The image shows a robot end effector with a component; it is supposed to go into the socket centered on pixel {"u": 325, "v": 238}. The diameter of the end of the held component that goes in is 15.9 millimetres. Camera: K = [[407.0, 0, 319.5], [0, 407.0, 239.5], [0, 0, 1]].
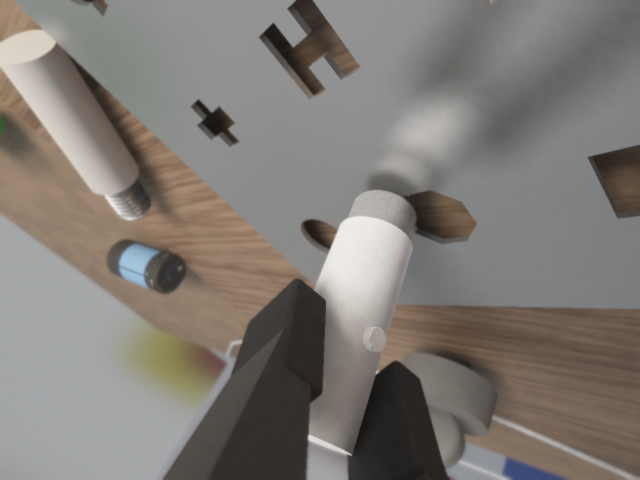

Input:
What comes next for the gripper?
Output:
Tilt the component's rear end 7° left, pivoting on its tip. Move the component 10.6 mm left and 32.5 mm farther from the camera. Then push it straight in.
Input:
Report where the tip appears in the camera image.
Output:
[385, 210]
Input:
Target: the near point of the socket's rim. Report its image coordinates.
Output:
[331, 225]
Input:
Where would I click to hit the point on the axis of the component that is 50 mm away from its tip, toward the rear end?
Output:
[313, 414]
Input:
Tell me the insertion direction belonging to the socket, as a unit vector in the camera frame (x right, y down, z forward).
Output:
[0.46, -0.75, 0.47]
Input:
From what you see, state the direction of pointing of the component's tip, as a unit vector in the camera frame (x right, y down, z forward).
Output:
[0.35, -0.81, 0.46]
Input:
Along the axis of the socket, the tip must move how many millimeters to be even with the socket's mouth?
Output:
2.5 mm
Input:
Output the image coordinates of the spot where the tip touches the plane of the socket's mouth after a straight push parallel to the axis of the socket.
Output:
[389, 203]
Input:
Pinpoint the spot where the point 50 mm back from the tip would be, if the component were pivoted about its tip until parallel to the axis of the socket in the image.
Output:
[284, 398]
